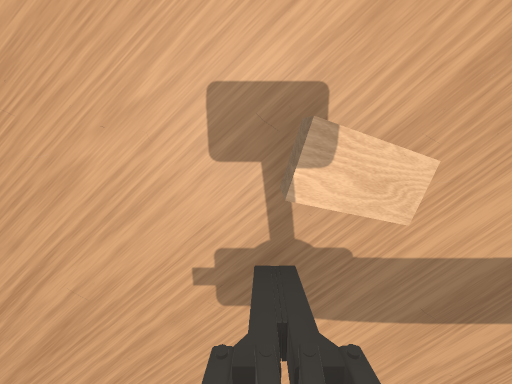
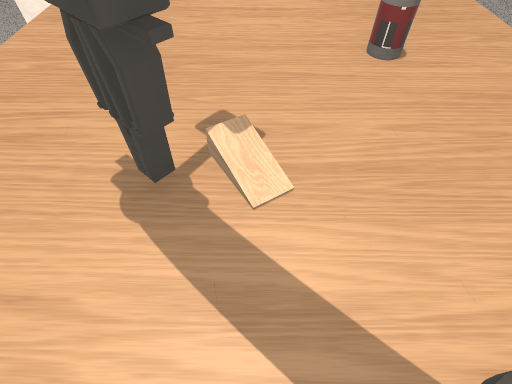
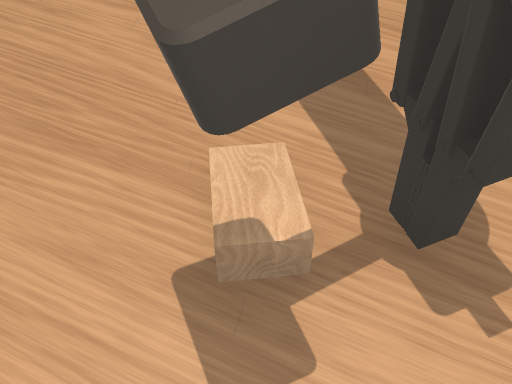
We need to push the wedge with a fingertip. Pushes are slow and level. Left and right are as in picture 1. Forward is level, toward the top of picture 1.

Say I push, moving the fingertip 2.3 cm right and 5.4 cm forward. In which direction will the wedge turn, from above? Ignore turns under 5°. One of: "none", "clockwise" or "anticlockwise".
clockwise

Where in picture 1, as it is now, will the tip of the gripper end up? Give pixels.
(319, 191)
